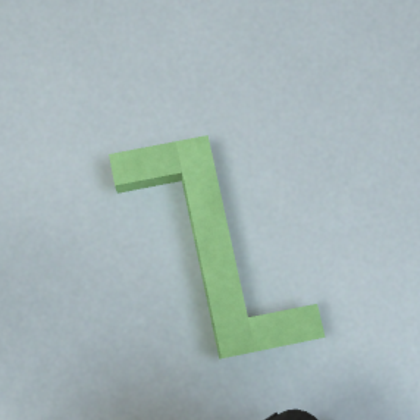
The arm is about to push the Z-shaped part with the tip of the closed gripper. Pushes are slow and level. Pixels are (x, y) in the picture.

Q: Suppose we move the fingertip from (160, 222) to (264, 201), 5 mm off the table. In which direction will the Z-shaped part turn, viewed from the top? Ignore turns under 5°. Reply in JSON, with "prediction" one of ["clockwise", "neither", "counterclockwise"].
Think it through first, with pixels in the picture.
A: In the picture, it goes mostly right.
The center of mass is at (213, 246).
The push's line passes above the center of mass.
Pushing right, above the center of mass, turns it clockwise.
Answer: {"prediction": "clockwise"}
